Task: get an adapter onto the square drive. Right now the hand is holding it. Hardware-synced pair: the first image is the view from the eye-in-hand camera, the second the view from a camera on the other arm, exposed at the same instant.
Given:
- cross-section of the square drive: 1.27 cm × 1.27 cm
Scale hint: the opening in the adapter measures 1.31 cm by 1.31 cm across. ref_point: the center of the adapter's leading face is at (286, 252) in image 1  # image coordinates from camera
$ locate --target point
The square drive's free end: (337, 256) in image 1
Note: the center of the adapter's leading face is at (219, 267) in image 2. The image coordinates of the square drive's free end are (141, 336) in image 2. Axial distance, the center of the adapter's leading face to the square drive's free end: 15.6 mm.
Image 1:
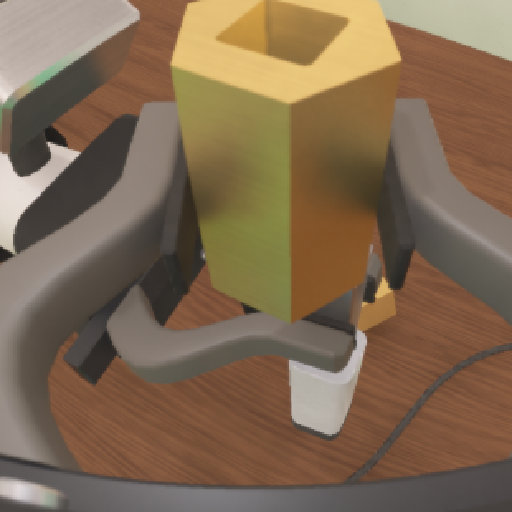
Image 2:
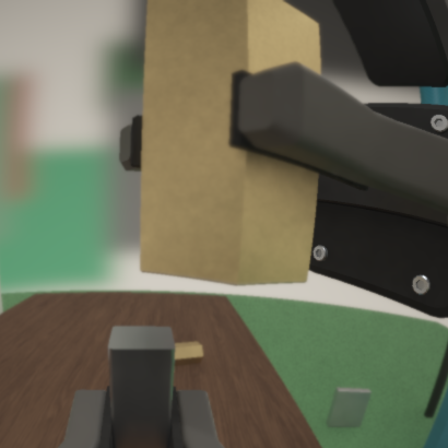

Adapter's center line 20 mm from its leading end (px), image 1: (285, 176)
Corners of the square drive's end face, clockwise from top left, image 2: (112, 326), (170, 326), (175, 349), (107, 348)
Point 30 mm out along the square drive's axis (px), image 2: (145, 184)
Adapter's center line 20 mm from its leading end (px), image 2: (225, 154)
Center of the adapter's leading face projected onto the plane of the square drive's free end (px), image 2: (211, 349)
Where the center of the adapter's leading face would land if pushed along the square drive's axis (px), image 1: (288, 295)
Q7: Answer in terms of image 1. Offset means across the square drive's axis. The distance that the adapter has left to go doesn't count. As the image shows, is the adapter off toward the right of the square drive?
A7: No
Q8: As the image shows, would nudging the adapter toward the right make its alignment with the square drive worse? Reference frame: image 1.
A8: No
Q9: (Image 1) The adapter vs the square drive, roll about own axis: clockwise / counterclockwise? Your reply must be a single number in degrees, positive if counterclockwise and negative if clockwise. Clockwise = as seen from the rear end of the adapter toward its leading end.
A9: -3
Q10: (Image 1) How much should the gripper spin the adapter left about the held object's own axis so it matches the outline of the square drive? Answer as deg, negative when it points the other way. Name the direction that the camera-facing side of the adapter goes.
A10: -3
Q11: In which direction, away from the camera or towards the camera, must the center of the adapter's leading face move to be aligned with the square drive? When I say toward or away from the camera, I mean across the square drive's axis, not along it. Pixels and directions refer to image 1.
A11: Away
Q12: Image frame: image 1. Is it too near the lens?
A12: Yes
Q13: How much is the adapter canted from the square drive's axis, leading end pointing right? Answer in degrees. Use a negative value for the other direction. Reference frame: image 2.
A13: 1
